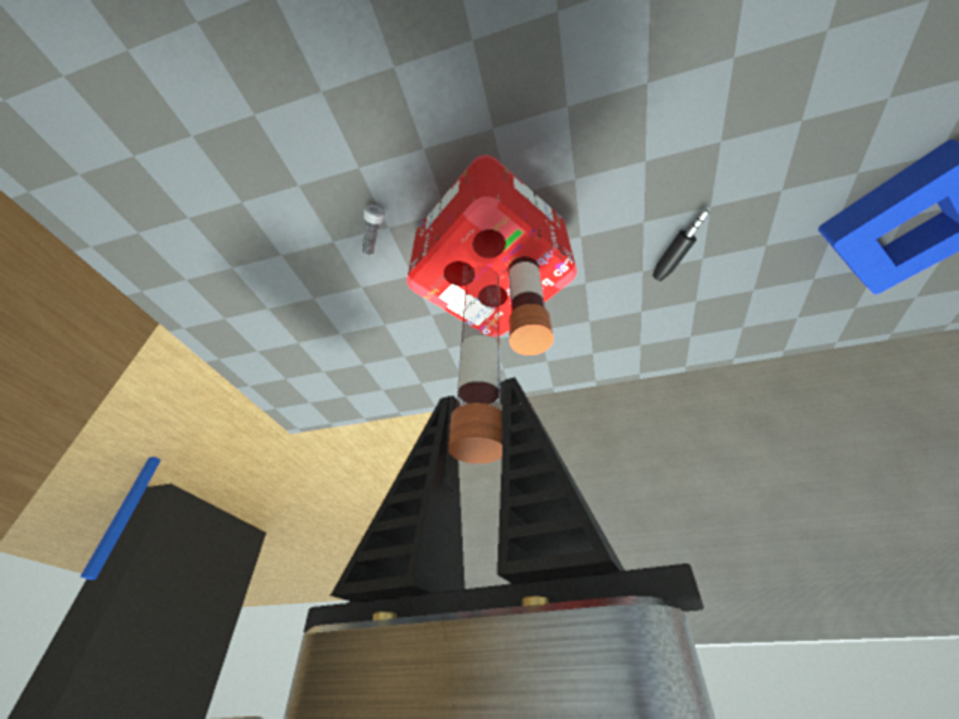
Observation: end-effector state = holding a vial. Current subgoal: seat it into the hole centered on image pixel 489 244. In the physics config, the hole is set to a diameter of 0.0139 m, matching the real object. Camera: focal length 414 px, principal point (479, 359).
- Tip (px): (482, 277)
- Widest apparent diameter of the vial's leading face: 30 px
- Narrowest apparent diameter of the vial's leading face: 24 px
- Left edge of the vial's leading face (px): (467, 277)
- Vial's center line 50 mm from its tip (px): (479, 378)
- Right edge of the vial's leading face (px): (497, 277)
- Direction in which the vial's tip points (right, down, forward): [0.03, -0.77, 0.63]
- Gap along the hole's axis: 13.7 mm
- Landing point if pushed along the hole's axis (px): (482, 257)
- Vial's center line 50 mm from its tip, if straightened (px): (483, 375)
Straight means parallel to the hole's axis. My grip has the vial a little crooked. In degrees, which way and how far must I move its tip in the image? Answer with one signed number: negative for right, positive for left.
2°
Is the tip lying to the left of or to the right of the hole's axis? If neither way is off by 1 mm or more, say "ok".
Left
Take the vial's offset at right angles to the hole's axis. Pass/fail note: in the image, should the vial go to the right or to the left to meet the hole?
To the right
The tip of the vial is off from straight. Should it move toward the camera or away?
away
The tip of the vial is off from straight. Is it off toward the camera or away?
toward
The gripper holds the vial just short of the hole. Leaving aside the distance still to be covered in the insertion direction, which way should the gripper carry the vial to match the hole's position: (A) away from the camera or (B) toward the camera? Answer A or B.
B
